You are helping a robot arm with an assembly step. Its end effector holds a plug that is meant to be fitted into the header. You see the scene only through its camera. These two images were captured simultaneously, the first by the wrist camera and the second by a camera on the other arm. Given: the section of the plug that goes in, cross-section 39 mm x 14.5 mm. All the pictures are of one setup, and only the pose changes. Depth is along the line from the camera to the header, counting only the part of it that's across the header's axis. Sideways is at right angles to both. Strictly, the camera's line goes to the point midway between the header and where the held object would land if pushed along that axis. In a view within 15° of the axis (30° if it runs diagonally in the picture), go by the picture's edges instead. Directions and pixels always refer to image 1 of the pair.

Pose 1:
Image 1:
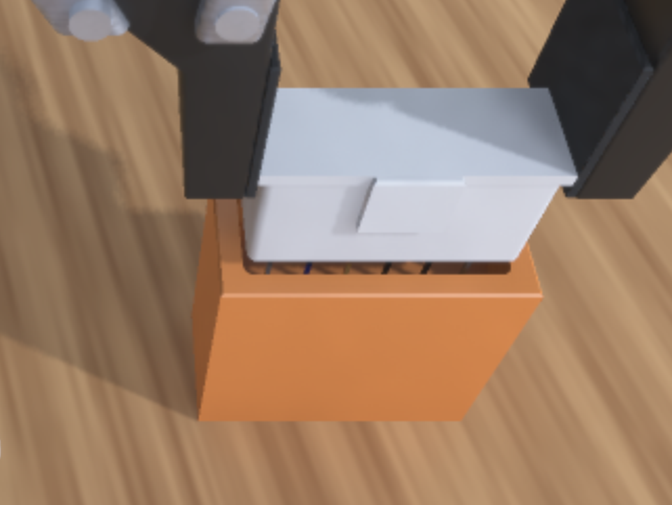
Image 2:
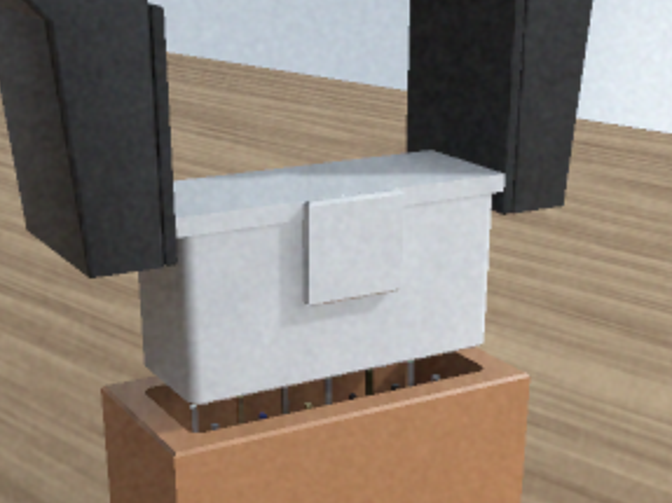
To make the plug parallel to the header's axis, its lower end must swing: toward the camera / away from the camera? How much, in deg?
0°
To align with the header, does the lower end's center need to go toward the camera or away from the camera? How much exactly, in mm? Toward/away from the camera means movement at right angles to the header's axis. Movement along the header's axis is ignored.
0.0 mm

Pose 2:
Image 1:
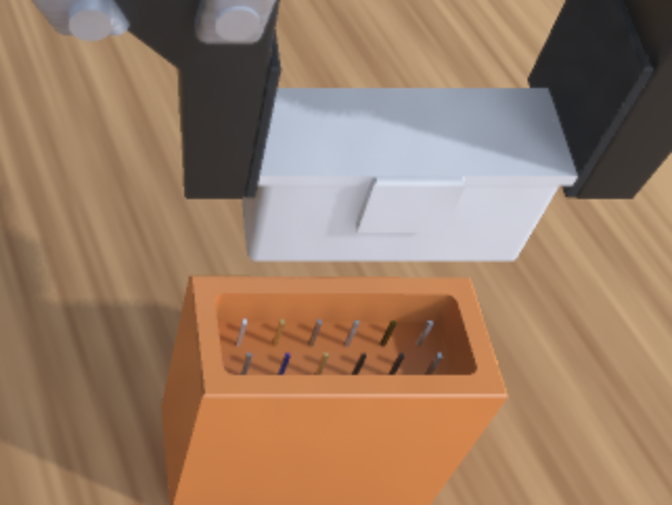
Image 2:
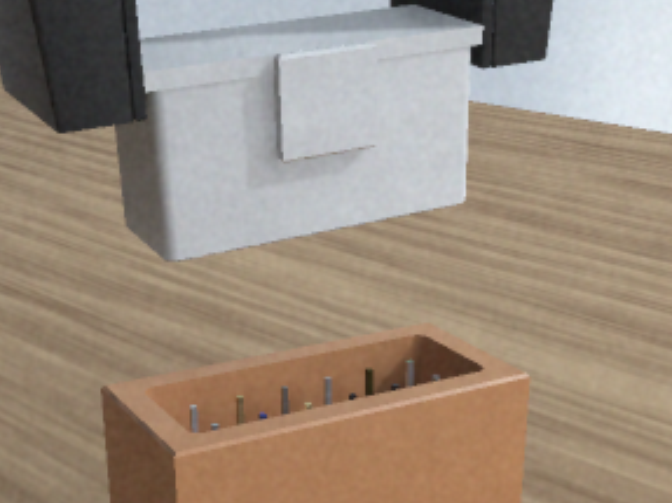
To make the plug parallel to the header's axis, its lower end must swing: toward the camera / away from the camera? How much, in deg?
5° toward
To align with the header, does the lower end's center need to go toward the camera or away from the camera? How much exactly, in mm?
7.9 mm toward

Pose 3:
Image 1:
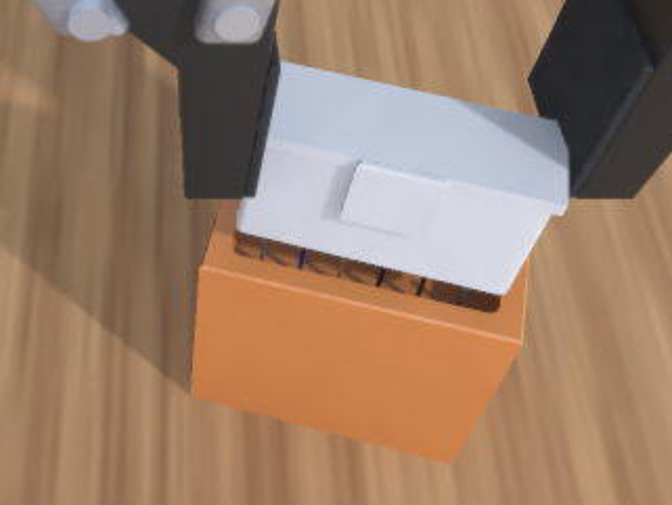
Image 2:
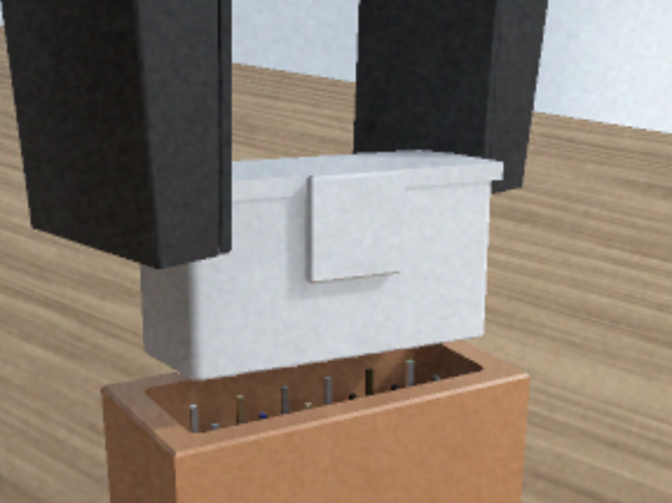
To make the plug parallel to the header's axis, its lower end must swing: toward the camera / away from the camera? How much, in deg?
5° away
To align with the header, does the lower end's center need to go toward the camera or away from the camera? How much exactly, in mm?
0.1 mm away
